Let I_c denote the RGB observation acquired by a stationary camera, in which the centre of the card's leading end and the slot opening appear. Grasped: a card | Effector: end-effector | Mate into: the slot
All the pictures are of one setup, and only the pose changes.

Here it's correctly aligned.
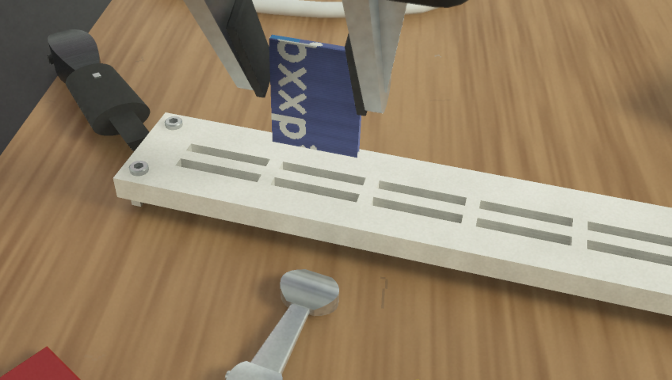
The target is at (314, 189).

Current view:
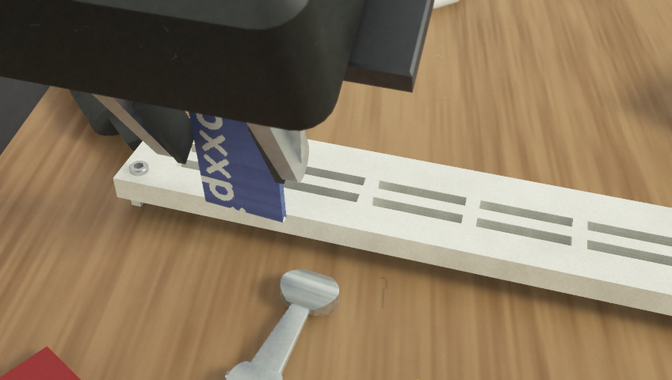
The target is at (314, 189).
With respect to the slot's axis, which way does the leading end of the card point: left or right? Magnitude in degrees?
right, 3 degrees
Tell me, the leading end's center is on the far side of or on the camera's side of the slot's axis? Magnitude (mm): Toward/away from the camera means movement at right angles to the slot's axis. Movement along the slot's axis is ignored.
camera's side, 8.8 mm
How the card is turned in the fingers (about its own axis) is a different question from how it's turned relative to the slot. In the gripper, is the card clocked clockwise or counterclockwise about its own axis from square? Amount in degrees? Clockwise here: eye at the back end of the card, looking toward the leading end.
clockwise, 8 degrees
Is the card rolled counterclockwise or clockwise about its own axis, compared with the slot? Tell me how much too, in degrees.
clockwise, 8 degrees
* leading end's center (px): (245, 210)
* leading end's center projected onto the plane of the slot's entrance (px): (245, 212)
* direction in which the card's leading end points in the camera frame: [0.03, 0.76, 0.65]

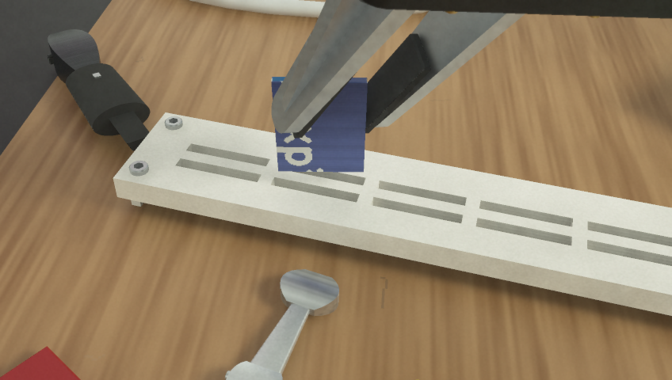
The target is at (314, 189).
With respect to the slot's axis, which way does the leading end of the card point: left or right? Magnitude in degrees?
right, 2 degrees
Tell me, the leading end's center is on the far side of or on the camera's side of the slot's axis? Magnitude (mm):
far side, 1.4 mm
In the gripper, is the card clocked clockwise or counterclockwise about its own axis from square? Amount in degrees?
clockwise, 26 degrees
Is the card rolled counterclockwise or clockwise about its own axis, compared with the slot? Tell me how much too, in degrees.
counterclockwise, 15 degrees
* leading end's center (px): (321, 169)
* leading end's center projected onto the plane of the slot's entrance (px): (320, 186)
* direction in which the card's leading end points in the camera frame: [0.00, 0.69, 0.73]
